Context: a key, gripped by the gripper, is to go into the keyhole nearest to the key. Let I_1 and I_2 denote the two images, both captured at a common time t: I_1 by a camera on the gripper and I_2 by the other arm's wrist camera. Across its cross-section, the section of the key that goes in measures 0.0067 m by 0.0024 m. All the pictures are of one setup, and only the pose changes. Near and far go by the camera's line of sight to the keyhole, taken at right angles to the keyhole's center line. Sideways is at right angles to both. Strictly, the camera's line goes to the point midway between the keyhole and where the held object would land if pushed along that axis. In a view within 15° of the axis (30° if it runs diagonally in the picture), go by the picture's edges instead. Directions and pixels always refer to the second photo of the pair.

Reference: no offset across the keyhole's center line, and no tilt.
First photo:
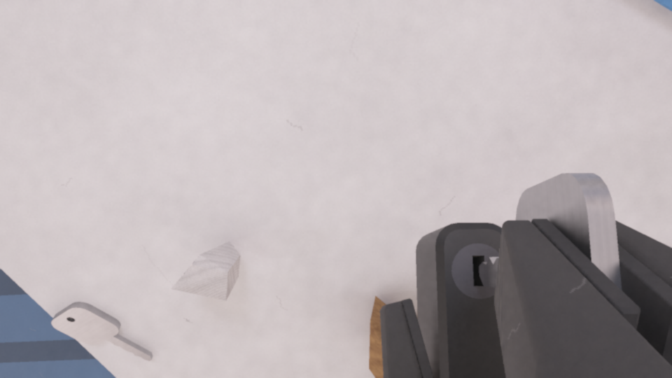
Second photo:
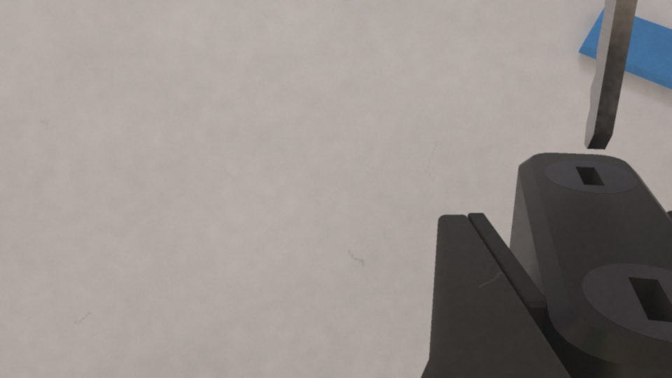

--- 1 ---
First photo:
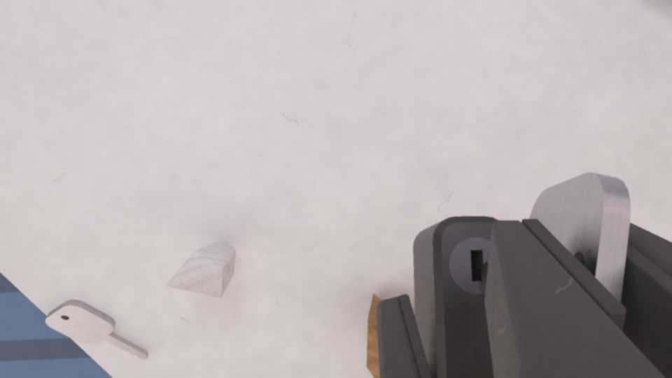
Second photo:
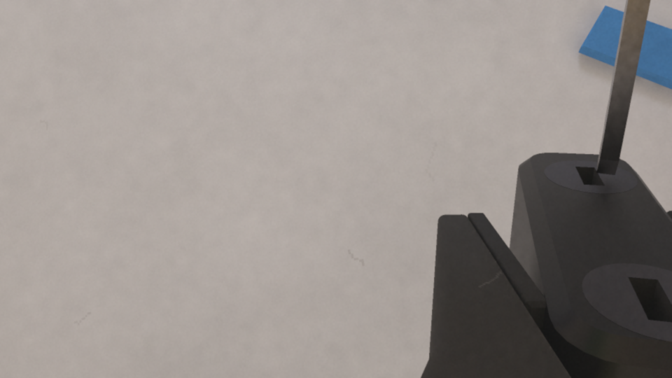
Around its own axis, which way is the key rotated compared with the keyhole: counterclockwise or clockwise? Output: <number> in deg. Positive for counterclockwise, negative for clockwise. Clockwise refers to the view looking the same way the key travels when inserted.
-12.0
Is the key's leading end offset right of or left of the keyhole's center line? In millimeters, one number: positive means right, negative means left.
2.0

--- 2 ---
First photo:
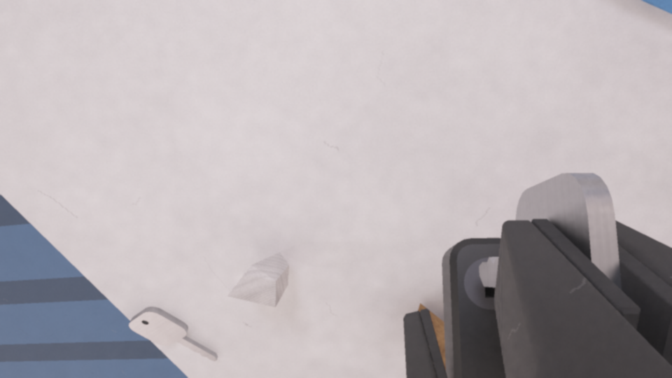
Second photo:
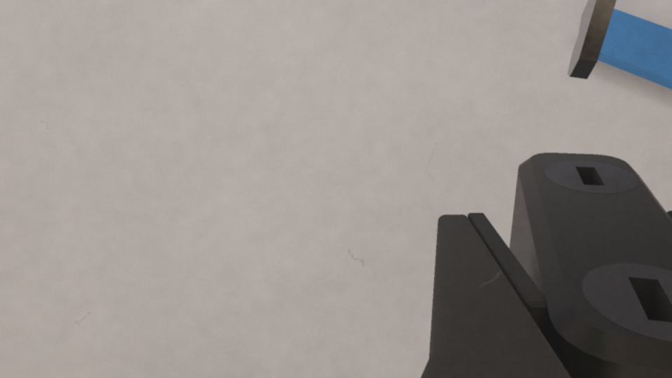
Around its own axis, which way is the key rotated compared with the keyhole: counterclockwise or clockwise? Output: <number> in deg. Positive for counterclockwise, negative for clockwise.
0.0
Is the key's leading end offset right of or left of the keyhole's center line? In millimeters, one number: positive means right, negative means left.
-3.8

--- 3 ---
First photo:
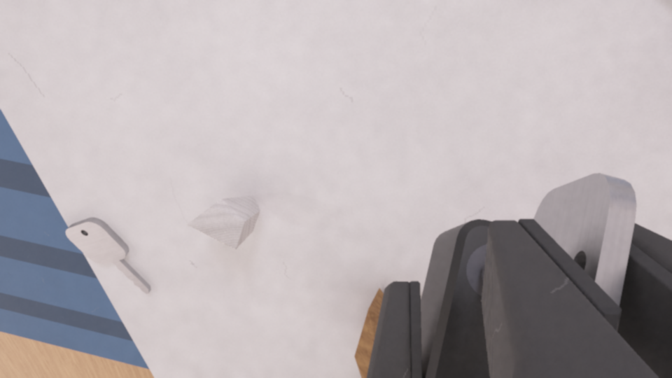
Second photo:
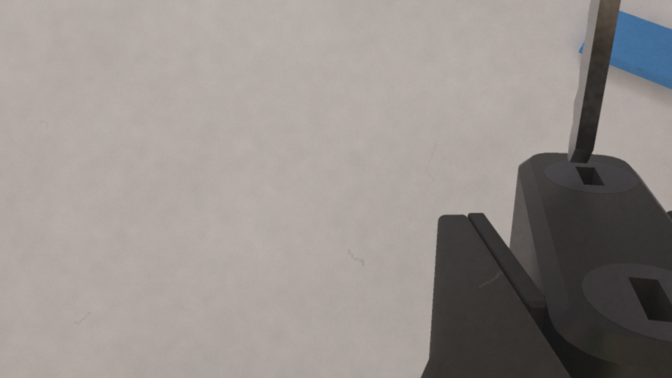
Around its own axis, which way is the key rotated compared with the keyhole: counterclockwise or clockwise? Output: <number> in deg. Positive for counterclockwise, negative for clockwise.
-0.9
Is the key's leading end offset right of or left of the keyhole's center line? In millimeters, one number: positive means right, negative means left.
-2.0

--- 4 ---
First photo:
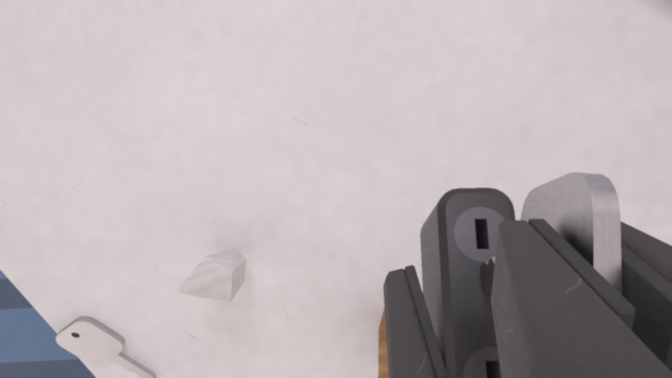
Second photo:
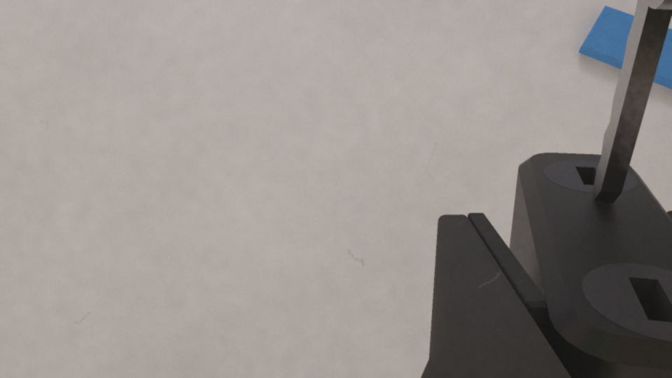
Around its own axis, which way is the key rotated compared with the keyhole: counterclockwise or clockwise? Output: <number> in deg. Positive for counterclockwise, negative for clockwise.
-4.2
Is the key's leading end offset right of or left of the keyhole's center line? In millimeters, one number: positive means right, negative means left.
2.2
